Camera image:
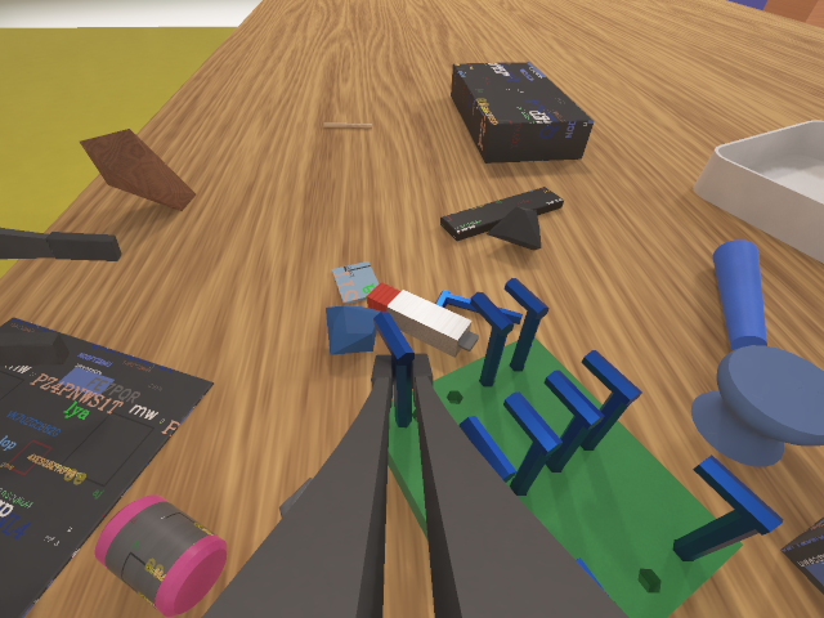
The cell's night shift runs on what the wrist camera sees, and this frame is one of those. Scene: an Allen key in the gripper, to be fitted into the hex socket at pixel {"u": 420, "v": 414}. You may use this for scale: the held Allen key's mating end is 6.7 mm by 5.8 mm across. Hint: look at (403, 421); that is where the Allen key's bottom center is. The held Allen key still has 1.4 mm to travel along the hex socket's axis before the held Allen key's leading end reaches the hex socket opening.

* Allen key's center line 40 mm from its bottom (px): (401, 362)
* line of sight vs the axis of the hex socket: 29°
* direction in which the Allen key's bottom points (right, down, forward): [-0.01, 0.68, 0.74]
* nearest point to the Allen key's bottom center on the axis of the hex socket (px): (420, 413)
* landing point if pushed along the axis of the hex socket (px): (403, 423)
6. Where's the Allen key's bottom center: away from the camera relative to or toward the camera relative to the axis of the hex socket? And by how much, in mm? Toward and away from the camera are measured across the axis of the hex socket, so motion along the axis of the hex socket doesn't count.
toward, 3.7 mm
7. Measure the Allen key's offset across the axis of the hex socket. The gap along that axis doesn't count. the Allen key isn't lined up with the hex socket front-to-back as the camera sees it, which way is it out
forward, toward the camera
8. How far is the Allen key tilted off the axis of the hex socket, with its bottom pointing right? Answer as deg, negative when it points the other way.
0
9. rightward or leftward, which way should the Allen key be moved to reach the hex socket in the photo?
rightward
